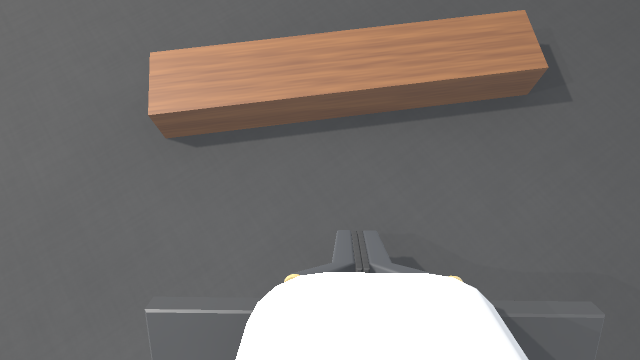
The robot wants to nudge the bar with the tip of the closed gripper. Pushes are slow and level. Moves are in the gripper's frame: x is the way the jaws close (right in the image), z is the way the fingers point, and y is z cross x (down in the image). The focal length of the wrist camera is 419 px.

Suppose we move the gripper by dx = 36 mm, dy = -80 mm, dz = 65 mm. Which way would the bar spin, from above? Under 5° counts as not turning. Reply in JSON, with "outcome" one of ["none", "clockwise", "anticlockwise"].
{"outcome": "anticlockwise"}

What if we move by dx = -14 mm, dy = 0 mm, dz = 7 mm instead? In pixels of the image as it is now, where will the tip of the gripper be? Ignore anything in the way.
(315, 237)

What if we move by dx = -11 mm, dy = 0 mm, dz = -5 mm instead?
(322, 252)

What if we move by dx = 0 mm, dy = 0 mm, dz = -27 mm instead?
(362, 288)
